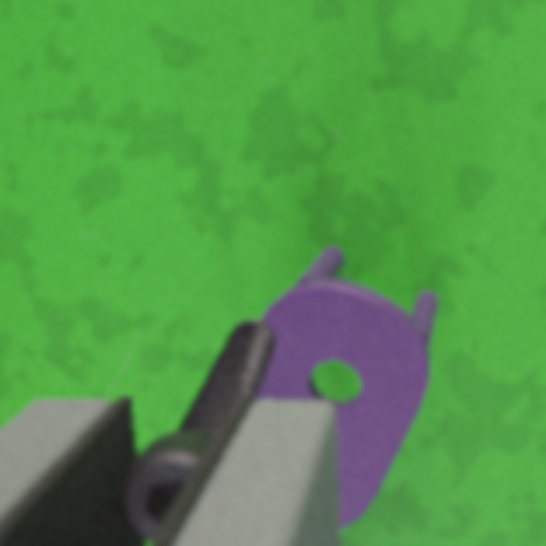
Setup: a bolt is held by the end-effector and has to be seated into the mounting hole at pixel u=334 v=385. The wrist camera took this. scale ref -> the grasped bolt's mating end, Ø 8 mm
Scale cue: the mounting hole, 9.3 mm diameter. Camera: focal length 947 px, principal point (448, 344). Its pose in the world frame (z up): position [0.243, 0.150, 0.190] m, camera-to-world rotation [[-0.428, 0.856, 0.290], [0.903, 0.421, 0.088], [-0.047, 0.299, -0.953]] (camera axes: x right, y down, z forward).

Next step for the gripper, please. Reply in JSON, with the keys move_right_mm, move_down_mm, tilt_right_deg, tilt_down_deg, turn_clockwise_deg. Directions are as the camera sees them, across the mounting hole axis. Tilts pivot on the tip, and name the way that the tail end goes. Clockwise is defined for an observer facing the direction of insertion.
{"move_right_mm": 11.4, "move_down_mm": 11.3, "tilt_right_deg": -5, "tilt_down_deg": -3, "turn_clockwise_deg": 0}
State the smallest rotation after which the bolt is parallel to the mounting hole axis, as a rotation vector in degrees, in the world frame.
[5, 0, 0]
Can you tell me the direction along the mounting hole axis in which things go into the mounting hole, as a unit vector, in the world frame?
[0.00, 0.00, -1.00]
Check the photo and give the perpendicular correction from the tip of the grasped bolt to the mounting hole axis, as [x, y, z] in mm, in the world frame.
[5.3, 15.2, 0.0]
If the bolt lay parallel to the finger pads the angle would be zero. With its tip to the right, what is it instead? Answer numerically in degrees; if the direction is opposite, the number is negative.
-2
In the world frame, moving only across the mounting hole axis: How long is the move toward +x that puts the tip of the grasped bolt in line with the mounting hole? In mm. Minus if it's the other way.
5.3
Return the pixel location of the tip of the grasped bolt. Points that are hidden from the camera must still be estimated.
(253, 340)
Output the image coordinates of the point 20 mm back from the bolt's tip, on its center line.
(231, 387)
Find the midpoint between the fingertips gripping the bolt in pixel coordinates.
(193, 482)
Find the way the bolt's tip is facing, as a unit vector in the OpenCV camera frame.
[-0.04, -0.34, 0.94]
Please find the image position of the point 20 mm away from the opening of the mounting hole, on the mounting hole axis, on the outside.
(314, 429)
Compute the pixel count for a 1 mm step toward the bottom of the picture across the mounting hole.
5.3
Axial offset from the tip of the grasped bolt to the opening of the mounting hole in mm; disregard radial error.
9.8 mm
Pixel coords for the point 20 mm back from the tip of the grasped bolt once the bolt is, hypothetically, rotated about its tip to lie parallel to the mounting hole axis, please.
(219, 381)
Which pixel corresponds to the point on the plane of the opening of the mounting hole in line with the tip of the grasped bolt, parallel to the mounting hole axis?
(266, 323)
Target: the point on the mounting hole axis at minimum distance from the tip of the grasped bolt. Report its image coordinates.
(325, 405)
